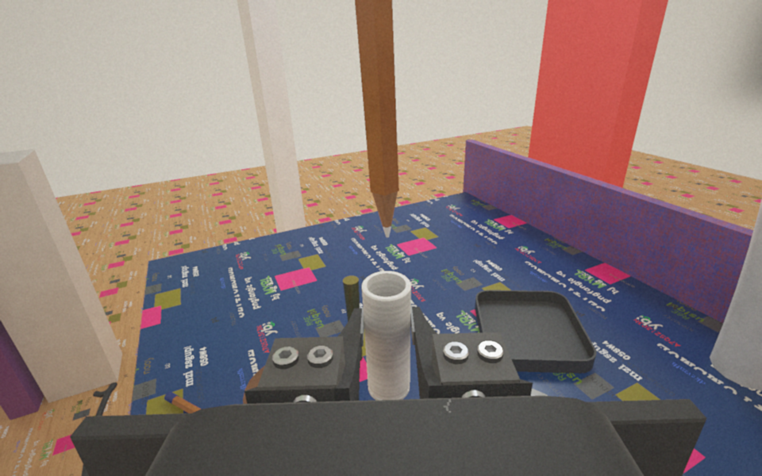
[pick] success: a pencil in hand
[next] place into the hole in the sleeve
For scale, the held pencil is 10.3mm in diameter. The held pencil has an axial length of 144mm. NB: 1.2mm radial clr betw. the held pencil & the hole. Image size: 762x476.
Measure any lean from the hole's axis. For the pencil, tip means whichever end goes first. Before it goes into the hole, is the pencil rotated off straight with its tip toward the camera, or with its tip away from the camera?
It's rotated with its tip away from the camera.
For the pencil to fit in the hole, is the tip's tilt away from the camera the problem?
Yes
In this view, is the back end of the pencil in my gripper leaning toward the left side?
Yes
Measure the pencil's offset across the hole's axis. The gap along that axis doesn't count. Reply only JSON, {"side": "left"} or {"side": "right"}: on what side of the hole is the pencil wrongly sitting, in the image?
{"side": "right"}
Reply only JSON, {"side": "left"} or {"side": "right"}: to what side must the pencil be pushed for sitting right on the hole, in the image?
{"side": "left"}
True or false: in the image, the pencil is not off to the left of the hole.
True
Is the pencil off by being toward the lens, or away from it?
Away from the lens, 14.9 mm.
